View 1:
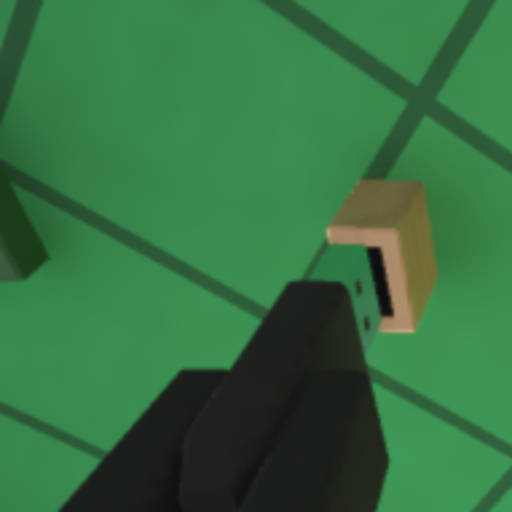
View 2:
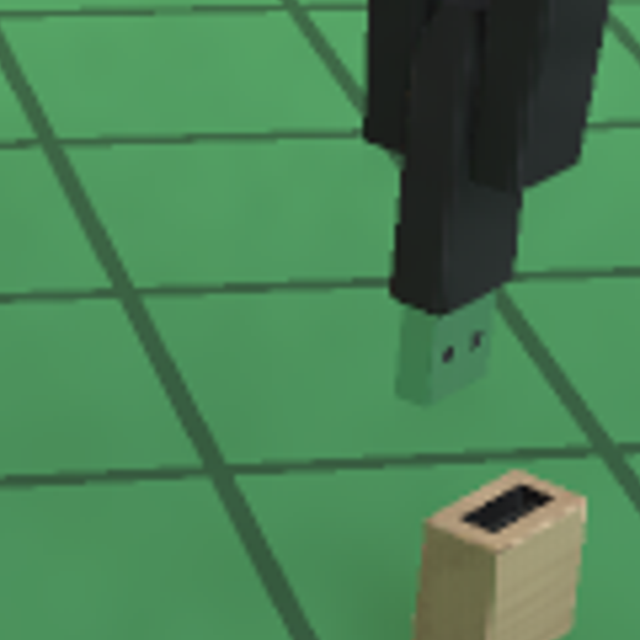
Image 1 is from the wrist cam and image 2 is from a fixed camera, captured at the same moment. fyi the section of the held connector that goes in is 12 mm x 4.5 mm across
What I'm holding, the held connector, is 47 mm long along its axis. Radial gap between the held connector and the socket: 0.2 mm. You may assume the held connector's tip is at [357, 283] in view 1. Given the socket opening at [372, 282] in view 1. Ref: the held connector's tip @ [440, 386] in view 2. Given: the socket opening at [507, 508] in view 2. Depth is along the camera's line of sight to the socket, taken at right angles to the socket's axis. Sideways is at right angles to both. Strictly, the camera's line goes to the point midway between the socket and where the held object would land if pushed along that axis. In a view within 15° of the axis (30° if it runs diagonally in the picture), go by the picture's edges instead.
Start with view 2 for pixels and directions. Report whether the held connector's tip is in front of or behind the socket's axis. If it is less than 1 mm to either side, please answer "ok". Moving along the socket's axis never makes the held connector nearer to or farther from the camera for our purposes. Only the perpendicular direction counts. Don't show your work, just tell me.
In front
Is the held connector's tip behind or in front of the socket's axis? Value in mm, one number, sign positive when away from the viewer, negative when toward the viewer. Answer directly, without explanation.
-5.9
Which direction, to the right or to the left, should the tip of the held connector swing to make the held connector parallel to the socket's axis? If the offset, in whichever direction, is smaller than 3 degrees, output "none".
none
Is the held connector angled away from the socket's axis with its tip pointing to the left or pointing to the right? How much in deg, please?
0 degrees
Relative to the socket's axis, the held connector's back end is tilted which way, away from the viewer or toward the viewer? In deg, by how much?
0 degrees
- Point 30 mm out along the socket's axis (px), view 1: [310, 399]
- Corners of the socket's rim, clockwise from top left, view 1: [347, 245], [381, 246], [395, 318], [363, 317]
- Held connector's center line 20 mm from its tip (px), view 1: [309, 369]
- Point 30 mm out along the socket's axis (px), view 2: [535, 270]
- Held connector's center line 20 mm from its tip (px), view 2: [458, 222]
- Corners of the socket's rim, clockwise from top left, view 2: [457, 518], [521, 482], [556, 497], [493, 534]
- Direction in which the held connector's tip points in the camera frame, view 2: [-0.07, 0.90, 0.42]
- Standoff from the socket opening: 17.4 mm
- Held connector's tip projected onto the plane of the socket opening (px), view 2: [425, 523]
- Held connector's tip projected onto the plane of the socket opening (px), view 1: [389, 224]
